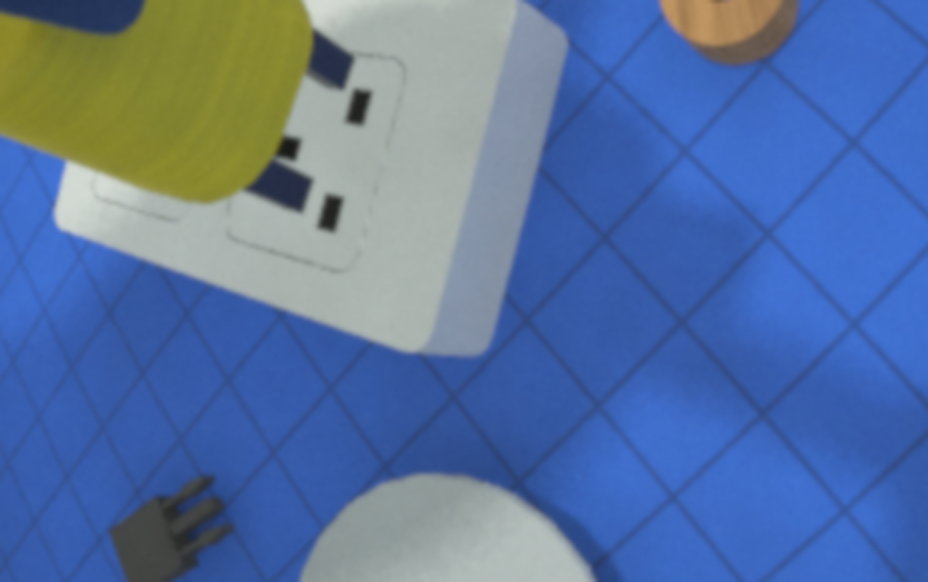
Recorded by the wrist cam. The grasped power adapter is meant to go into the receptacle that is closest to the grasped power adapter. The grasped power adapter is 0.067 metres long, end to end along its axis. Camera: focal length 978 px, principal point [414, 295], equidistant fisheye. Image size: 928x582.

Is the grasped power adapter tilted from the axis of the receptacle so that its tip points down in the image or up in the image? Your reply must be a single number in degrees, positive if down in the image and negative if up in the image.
+6.4
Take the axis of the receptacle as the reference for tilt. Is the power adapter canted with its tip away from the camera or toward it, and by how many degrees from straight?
Tip away from the camera, 2.0°
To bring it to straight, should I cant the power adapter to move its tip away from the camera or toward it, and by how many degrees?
Tip toward the camera, 2.0°
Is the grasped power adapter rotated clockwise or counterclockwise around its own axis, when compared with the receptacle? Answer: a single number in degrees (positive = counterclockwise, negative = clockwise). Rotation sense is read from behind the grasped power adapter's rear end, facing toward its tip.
+0.2
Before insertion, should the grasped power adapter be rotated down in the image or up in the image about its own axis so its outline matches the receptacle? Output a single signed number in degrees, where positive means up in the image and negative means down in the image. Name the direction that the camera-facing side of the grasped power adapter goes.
-0.2
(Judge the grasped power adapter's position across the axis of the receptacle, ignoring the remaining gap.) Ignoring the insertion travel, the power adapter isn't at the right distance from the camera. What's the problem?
It's too close to the camera.
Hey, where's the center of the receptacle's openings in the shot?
[309, 152]
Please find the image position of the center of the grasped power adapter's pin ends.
[280, 125]
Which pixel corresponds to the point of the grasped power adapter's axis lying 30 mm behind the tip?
[165, 63]
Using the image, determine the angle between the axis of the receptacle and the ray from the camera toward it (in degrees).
41.9 degrees
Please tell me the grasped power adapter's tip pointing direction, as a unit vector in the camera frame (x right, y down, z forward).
[0.48, 0.19, 0.86]
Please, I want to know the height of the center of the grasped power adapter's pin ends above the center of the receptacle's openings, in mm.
27 mm
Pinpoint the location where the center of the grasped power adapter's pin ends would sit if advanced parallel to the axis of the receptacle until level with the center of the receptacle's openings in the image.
[369, 156]
